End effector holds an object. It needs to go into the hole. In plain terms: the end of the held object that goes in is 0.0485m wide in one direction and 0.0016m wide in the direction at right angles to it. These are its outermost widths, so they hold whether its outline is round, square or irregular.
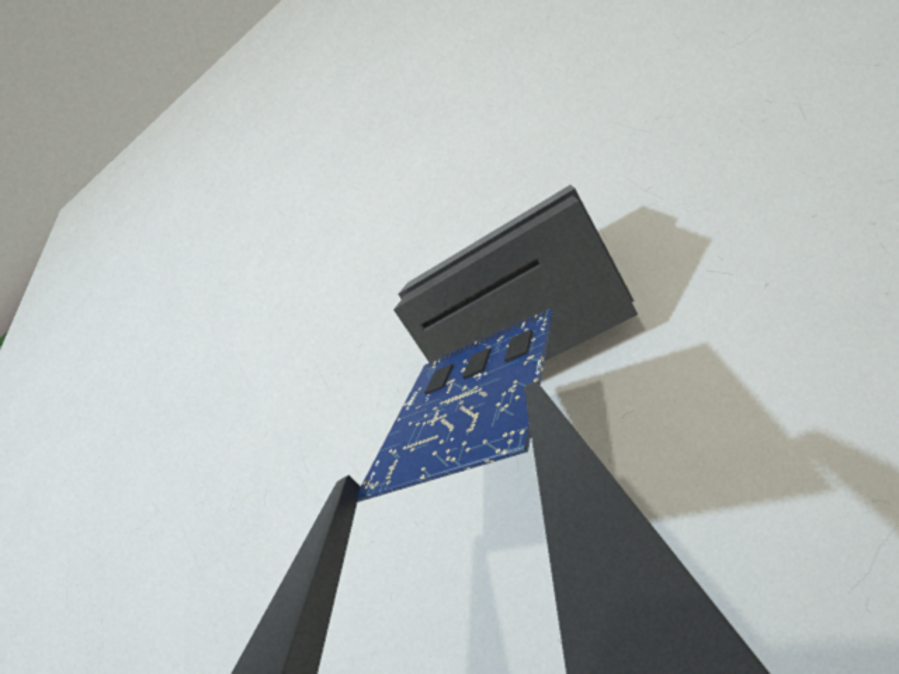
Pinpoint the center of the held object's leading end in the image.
(484, 340)

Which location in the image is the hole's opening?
(478, 296)

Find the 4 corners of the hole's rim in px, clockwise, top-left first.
(421, 325), (537, 259), (539, 264), (424, 329)

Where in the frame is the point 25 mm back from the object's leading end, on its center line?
(465, 389)

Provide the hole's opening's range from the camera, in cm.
17.8 cm

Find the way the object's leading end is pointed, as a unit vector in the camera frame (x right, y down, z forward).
[0.24, -0.53, 0.81]

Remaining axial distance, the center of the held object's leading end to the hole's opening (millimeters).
26.0 mm

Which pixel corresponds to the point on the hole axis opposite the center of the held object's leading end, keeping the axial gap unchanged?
(472, 319)

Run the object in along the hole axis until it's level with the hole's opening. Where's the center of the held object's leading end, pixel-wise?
(489, 314)

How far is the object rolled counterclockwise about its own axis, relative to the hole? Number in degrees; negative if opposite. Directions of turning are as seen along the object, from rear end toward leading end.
0.6

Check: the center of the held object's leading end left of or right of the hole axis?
Right

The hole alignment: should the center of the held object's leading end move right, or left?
Left

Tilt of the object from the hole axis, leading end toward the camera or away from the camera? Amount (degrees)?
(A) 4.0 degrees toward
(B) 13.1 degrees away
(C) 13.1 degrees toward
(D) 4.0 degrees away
C

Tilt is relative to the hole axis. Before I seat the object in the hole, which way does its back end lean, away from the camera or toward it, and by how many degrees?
Away from the camera, by 13.1 degrees.

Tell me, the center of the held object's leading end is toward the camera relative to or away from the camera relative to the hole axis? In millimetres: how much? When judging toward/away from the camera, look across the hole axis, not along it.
Away, 5.9 mm

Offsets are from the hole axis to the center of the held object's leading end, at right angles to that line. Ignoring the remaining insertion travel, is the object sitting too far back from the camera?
Yes.

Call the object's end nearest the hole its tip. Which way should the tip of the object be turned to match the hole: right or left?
Left

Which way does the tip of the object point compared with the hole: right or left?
Right
